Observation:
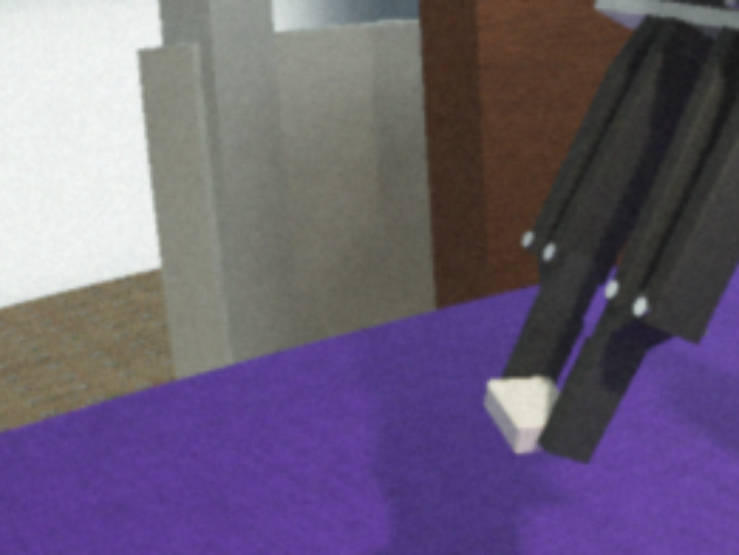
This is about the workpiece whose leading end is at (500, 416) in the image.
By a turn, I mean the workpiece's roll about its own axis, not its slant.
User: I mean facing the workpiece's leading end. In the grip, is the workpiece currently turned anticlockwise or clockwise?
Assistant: Clockwise
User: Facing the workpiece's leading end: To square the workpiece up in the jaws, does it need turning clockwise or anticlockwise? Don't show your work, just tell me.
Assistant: Anticlockwise
